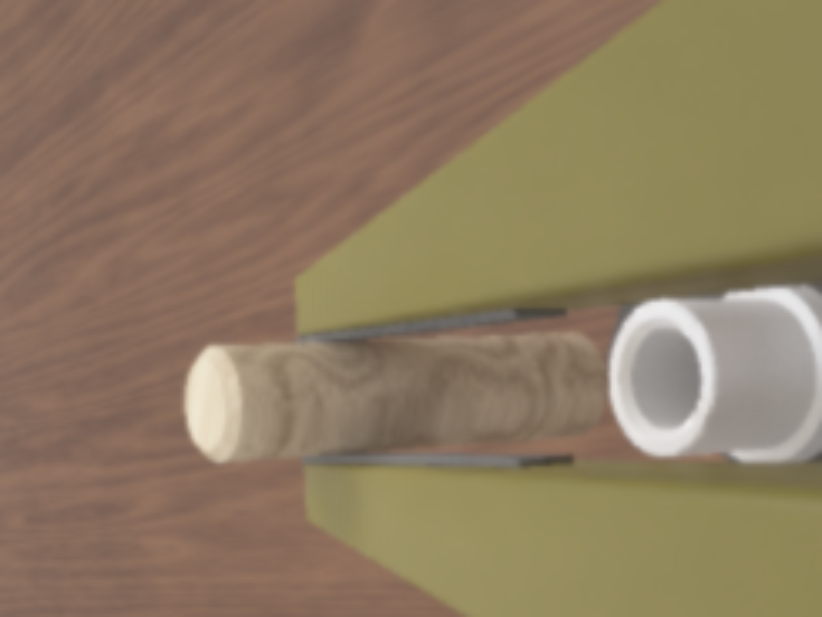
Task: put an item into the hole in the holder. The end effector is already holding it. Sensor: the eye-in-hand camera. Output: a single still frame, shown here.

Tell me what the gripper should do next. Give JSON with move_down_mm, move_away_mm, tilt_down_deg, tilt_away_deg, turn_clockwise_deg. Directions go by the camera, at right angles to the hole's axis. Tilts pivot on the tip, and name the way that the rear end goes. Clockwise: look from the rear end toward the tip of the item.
{"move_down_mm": -0.2, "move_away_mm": 0.0, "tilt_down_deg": 0, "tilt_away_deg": 0, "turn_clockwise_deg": 0}

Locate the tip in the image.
[581, 384]

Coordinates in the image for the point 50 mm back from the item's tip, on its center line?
[209, 404]

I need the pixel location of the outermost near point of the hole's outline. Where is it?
[695, 377]

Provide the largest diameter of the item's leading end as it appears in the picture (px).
82 px

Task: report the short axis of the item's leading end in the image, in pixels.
52 px

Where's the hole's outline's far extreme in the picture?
[623, 380]

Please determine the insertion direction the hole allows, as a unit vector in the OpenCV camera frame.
[0.91, -0.06, 0.41]

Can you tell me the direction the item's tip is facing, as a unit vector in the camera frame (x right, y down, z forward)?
[0.91, -0.07, 0.41]

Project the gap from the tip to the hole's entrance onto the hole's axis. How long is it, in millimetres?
11.9 mm

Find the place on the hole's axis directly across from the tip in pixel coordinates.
[581, 383]

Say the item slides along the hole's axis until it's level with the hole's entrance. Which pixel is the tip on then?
[658, 380]
